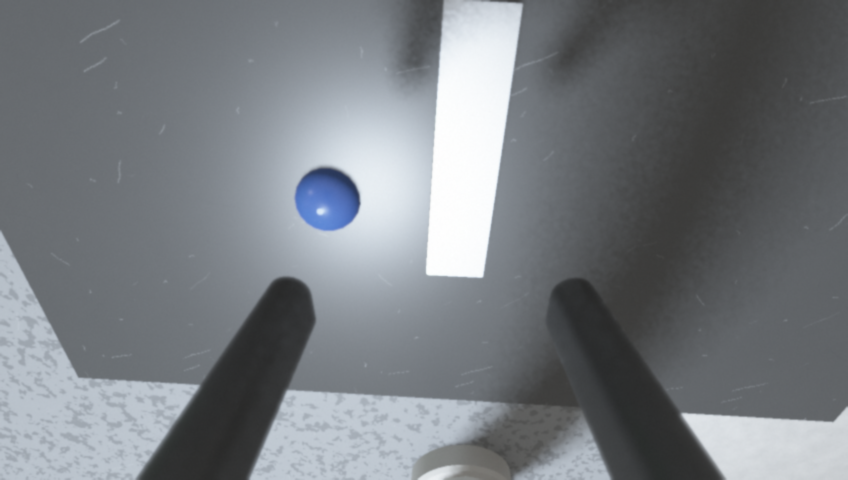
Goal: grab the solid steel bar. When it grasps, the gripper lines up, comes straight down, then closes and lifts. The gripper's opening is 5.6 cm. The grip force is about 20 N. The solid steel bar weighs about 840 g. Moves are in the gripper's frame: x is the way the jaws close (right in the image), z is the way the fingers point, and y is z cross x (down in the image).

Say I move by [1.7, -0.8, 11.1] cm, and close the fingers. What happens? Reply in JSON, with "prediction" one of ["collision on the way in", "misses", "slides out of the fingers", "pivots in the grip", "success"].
{"prediction": "success"}

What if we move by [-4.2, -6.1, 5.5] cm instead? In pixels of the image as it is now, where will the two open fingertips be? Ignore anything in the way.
[198, 26] and [384, 25]

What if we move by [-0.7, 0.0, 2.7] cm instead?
[317, 249] and [499, 250]

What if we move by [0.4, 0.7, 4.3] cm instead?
[363, 244] and [520, 245]

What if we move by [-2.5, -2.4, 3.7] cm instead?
[256, 162] and [440, 162]
